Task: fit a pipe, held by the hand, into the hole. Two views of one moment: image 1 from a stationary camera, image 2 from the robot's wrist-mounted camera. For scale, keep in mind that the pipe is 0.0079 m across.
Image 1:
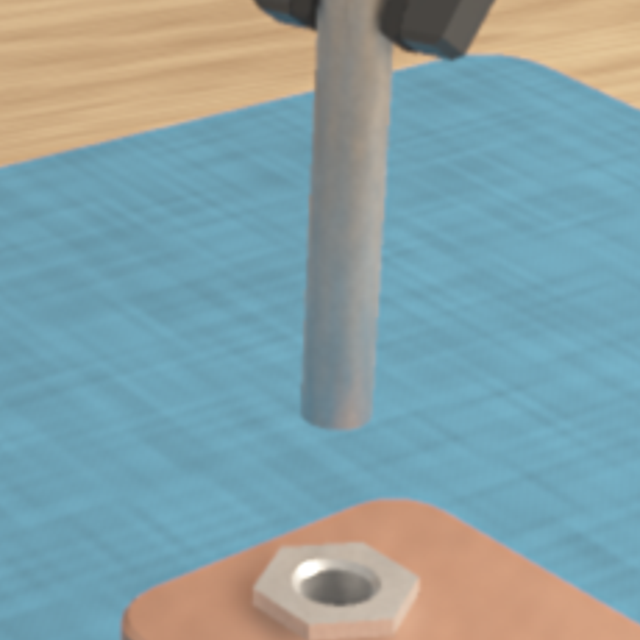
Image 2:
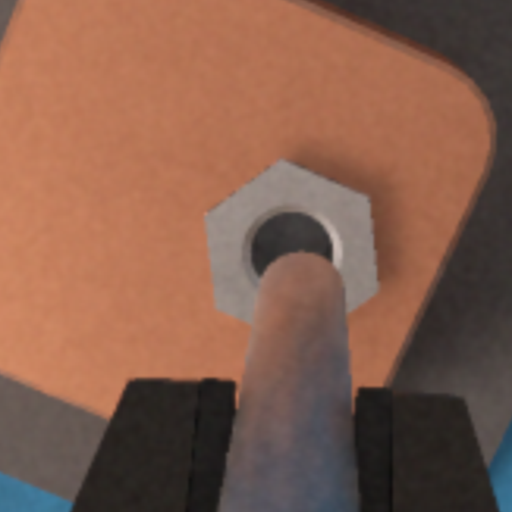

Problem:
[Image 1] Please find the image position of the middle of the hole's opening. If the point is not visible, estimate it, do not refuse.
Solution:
(336, 582)

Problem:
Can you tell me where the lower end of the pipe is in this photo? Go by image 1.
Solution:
(336, 413)

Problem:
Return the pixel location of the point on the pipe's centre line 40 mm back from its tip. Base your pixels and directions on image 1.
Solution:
(353, 69)

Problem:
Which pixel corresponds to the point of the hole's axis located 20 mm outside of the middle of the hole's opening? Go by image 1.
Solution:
(344, 426)

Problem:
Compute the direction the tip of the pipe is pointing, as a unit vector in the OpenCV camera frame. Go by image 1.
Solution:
[-0.01, 0.88, 0.47]

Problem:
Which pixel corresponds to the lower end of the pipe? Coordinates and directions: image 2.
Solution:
(301, 295)

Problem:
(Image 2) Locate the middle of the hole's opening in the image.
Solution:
(291, 254)

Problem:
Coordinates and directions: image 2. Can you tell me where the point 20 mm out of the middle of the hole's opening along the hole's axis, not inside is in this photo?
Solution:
(288, 290)

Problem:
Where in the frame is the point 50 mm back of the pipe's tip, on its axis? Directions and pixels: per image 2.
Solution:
(293, 441)

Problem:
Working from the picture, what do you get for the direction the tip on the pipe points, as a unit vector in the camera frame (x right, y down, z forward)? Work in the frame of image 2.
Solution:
[0.02, -0.27, 0.96]

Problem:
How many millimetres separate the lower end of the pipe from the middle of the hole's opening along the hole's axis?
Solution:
21 mm

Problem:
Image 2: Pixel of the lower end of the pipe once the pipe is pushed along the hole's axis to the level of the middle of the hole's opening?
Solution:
(303, 256)

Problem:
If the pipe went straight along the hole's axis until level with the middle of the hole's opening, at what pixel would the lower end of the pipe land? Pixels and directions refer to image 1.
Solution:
(327, 578)

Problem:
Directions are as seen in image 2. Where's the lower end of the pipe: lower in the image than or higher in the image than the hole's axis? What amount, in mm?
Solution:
0 mm

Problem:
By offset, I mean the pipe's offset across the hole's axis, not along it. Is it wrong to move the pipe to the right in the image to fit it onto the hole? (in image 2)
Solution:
Yes

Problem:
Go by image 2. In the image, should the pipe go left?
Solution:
Yes
